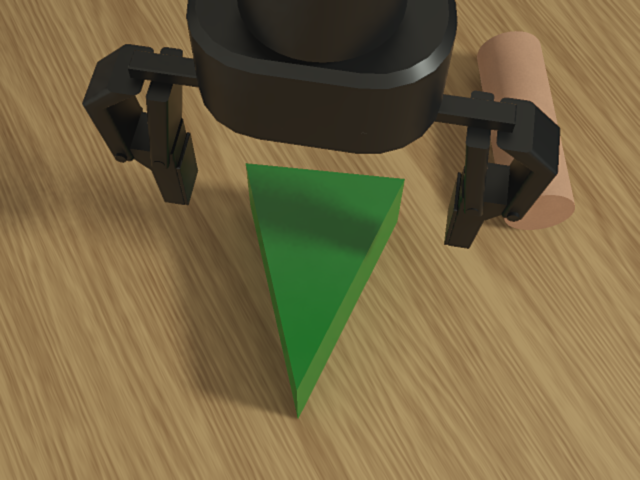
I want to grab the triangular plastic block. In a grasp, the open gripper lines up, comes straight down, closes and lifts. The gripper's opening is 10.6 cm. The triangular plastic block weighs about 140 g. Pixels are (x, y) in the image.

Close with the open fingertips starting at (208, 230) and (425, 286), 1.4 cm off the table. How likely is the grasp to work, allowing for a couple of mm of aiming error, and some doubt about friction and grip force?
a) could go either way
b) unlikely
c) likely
c
